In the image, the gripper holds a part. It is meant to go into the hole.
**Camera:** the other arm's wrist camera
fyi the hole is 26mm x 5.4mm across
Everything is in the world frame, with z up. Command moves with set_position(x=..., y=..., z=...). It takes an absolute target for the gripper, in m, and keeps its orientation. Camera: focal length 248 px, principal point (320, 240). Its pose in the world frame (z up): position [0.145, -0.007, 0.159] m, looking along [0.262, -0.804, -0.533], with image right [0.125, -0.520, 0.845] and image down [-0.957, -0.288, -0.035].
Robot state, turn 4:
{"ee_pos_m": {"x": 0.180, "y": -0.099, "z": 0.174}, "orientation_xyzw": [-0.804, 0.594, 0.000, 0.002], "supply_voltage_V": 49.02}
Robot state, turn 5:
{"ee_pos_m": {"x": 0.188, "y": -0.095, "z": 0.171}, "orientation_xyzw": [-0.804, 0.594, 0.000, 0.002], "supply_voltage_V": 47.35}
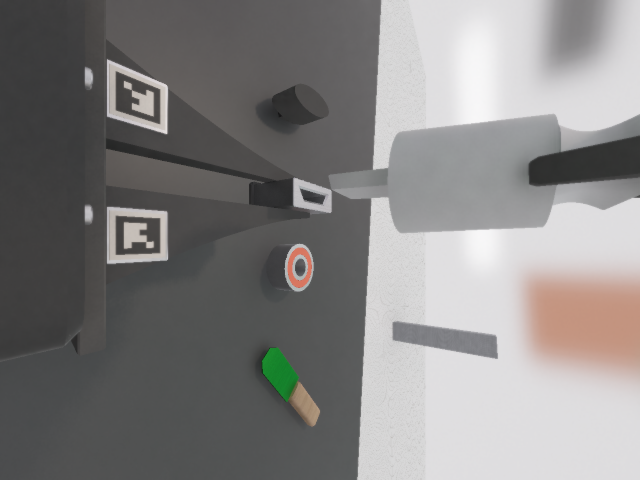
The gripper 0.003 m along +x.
set_position(x=0.191, y=-0.095, z=0.171)

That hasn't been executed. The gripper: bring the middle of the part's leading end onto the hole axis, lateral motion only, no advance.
set_position(x=0.193, y=-0.109, z=0.171)

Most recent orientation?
[-0.804, 0.594, 0.000, 0.002]
